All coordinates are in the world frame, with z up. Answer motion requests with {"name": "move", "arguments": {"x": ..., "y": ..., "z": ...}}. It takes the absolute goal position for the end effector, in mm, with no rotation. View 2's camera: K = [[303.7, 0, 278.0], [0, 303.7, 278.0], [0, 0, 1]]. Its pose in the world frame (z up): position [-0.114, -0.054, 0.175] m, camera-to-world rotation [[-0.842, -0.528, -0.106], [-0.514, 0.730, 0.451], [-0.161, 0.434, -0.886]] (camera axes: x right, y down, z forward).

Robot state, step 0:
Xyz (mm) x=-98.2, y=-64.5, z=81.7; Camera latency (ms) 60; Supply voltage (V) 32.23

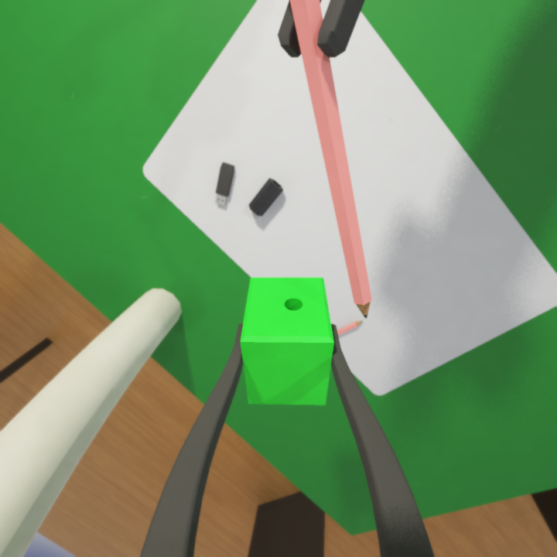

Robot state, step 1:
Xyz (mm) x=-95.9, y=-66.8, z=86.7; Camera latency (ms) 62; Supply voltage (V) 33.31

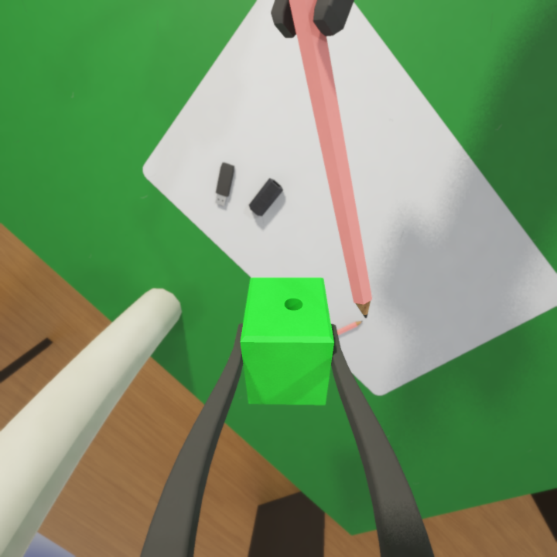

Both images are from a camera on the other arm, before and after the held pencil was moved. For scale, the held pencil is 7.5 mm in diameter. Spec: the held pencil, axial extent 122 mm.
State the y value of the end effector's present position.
-66.8
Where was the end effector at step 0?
x=-98.2, y=-64.5, z=81.7
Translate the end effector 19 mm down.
{"name": "move", "arguments": {"x": -95.9, "y": -66.8, "z": 67.7}}
